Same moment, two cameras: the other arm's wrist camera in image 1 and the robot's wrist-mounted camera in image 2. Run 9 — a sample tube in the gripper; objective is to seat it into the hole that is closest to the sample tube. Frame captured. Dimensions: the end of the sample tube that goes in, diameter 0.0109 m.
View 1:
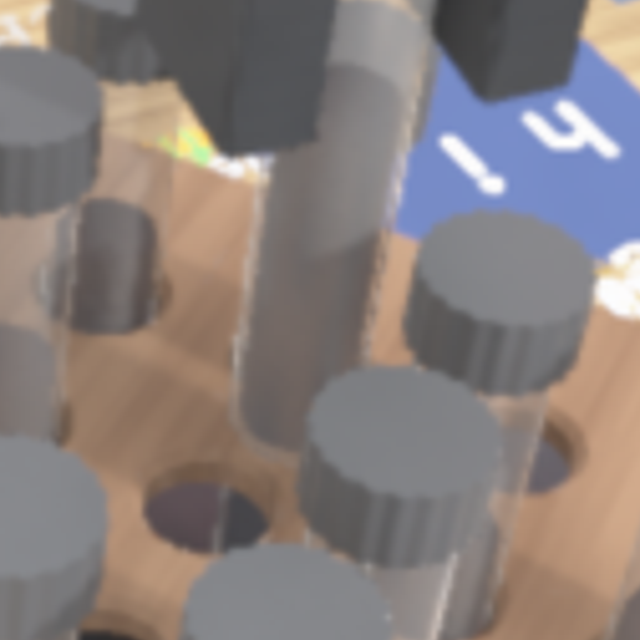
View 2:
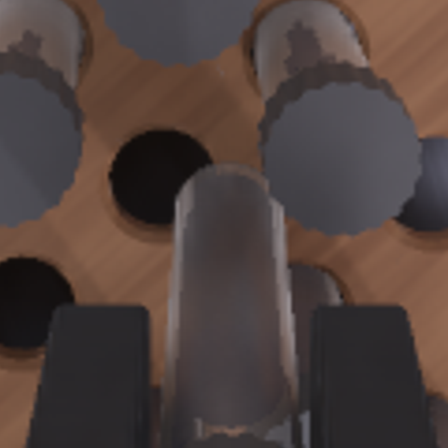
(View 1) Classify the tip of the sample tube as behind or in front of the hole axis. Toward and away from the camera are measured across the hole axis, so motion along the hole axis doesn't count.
behind
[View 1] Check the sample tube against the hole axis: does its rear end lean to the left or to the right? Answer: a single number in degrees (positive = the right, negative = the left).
-1
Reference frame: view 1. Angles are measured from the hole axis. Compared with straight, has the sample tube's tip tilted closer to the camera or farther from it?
Farther from the camera.
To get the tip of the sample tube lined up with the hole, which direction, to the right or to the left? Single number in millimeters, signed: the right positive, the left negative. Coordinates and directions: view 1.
-6
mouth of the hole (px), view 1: (208, 500)
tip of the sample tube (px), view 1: (291, 422)
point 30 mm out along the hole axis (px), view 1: (249, 224)
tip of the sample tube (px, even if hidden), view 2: (229, 210)
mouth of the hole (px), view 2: (162, 184)
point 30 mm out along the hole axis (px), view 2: (165, 297)
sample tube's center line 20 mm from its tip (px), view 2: (229, 298)
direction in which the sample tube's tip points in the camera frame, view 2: [0.00, -0.19, 0.98]
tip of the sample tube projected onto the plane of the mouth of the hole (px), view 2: (225, 185)
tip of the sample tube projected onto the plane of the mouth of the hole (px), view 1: (280, 486)
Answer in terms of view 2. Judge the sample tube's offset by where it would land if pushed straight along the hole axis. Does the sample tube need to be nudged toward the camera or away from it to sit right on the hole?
Toward it
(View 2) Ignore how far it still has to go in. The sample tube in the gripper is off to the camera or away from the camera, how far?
Away from the camera, 1 mm.
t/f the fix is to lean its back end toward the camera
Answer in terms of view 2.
true
